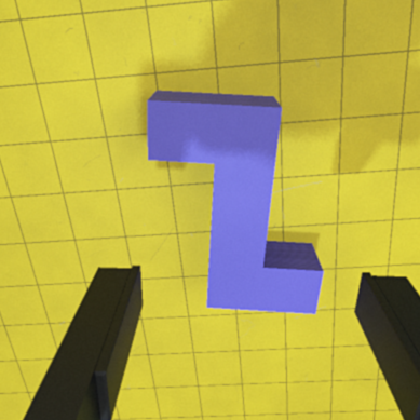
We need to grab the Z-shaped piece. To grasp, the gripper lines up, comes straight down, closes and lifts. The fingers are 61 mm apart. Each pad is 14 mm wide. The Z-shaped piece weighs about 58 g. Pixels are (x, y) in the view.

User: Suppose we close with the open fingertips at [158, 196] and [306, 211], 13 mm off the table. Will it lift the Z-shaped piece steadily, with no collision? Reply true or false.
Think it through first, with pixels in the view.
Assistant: Way in: clear.
The fingers overlap it by 8 mm from their tips.
Width at the pads: 22 mm
Once gripped, the pads press on it head-on.
Weight: about 58 g
Center of mass: [239, 206], 2 mm horizontally from the middle of where it's gripped
The pads can hold that.
Answer: true
